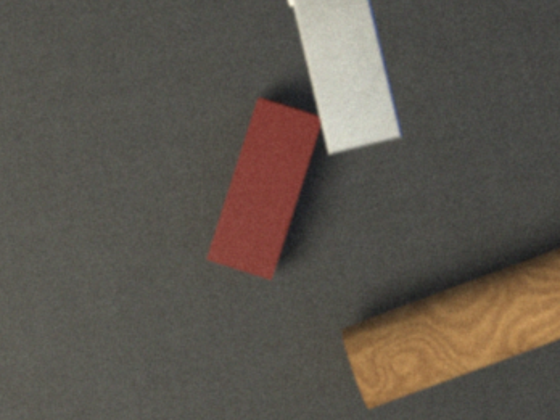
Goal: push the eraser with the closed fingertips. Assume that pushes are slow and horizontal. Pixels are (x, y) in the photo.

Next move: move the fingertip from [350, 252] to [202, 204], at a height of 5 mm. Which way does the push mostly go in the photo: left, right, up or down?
left

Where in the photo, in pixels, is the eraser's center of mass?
[265, 186]

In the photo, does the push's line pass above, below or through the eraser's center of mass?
Below it

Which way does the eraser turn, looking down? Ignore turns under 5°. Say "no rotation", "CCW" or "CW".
CW
